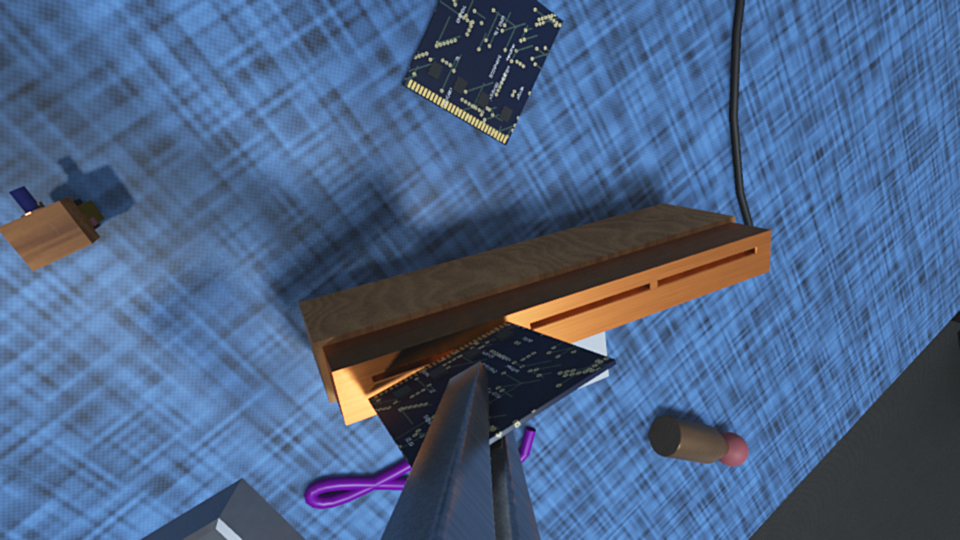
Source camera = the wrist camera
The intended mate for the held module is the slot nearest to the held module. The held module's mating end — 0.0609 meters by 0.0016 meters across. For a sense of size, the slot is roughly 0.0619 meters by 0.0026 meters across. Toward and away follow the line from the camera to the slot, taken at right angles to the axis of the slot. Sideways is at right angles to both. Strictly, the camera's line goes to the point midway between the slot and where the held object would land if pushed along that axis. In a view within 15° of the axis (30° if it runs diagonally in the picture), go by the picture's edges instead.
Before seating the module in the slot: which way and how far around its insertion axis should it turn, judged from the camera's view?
clockwise 10°

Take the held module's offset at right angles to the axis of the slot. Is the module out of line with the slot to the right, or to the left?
left

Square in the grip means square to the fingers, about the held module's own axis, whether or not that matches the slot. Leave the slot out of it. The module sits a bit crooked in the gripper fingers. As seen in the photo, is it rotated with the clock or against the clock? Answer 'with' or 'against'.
with

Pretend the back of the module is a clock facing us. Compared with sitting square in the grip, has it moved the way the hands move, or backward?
It has moved the way the hands move, 13°.

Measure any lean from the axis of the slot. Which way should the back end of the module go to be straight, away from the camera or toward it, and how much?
Away from the camera, 9 degrees.

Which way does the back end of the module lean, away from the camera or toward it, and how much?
Toward the camera, 9 degrees.

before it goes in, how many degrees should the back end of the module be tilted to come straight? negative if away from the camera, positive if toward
-9°
